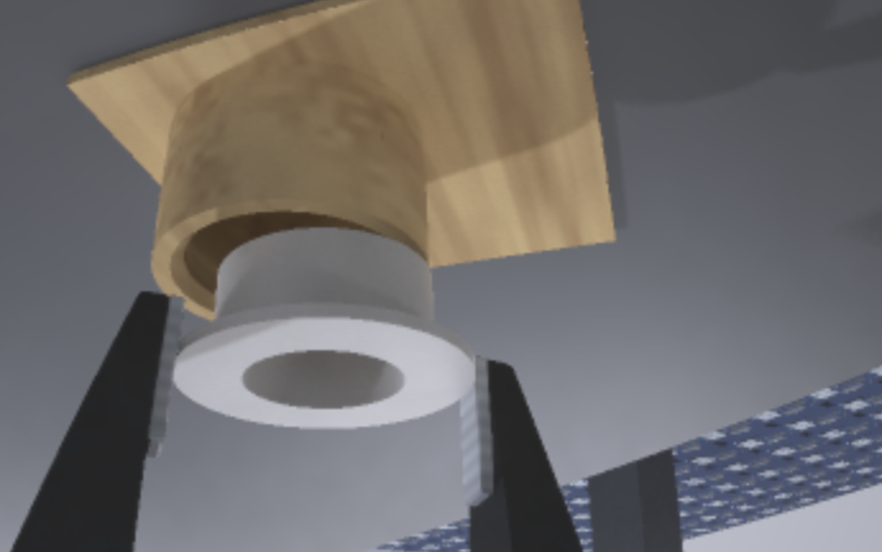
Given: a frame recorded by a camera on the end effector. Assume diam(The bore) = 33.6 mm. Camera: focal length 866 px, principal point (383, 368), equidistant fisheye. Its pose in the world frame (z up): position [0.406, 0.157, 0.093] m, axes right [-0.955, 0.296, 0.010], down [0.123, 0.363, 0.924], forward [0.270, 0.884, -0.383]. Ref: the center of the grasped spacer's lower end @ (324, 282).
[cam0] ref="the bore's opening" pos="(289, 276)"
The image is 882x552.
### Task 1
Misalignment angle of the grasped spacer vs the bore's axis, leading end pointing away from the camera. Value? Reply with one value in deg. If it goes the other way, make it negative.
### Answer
-1
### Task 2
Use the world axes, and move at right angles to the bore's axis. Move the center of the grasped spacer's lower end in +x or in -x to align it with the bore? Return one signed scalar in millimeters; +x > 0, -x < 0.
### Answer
6
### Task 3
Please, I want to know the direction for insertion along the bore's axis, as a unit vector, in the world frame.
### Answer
[0.00, 0.00, -1.00]
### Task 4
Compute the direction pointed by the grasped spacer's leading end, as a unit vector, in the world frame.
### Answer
[0.00, -0.01, -1.00]
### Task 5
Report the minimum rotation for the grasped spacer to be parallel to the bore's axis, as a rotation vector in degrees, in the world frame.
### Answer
[1, 0, 0]
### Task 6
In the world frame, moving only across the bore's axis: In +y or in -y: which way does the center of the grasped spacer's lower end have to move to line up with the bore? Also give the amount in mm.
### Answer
-y, 1 mm
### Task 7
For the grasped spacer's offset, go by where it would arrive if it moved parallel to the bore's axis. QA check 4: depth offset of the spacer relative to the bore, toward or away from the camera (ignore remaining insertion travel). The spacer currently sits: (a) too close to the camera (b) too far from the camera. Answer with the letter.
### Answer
a
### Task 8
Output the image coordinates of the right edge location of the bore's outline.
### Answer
(396, 279)
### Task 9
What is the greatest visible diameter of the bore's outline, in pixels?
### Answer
214 px
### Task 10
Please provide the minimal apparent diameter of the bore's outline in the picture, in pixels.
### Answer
103 px
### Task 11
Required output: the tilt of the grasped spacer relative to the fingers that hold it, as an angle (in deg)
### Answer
9°
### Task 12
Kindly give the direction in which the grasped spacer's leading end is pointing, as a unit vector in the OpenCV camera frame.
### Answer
[-0.02, -0.93, 0.37]
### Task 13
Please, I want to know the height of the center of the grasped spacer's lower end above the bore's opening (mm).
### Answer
2 mm
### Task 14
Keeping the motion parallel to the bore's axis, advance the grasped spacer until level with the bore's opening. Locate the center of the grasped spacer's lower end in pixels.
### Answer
(325, 273)
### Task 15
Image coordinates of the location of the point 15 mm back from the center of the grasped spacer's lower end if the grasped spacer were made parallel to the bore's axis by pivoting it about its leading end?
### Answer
(323, 373)
